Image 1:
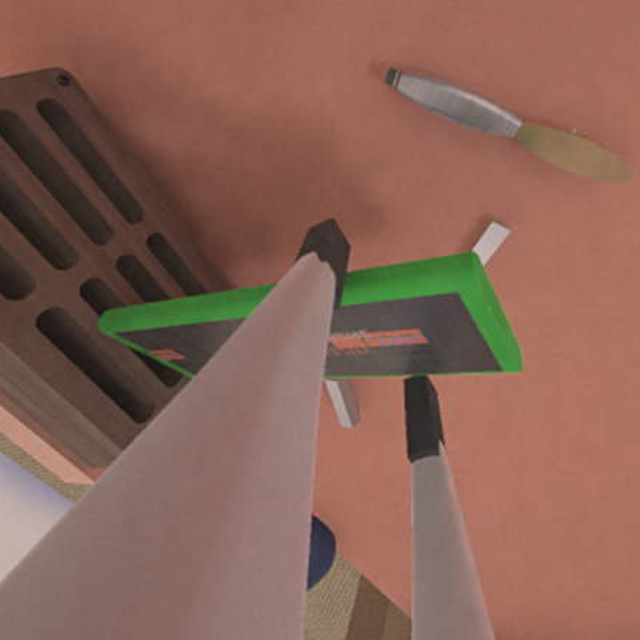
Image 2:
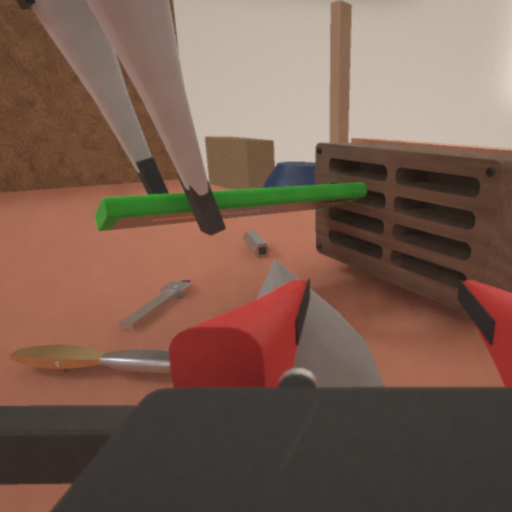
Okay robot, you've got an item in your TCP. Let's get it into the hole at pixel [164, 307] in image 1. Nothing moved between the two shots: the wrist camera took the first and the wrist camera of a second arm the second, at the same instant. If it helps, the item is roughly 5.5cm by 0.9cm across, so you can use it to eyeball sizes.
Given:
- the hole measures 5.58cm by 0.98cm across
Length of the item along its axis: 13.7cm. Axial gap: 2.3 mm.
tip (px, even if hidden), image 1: [160, 349]
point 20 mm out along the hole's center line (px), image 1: [195, 299]
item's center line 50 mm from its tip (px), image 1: [252, 341]
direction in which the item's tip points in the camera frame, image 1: [-0.89, 0.18, 0.42]
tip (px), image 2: [341, 196]
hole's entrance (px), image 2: [354, 219]
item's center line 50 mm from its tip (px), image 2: [273, 202]
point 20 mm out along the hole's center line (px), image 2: [330, 223]
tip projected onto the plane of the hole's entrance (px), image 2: [344, 196]
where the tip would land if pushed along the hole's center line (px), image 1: [157, 349]

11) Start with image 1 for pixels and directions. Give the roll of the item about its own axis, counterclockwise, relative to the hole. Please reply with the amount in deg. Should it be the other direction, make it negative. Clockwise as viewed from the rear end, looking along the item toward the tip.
+19

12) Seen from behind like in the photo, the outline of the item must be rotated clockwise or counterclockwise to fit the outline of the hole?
clockwise

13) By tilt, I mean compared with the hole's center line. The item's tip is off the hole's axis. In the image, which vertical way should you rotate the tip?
Down

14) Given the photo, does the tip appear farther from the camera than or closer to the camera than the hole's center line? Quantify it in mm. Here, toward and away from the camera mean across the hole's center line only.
closer, 6 mm

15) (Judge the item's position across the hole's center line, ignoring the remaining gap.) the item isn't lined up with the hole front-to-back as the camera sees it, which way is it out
forward, toward the camera

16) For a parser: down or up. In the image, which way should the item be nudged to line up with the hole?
up

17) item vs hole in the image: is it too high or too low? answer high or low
low

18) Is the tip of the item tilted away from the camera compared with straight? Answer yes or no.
no

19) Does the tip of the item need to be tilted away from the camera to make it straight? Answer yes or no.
yes

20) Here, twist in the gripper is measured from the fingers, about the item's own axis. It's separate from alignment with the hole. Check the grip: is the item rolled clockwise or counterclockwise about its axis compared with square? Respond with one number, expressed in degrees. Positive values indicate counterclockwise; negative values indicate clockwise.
+19
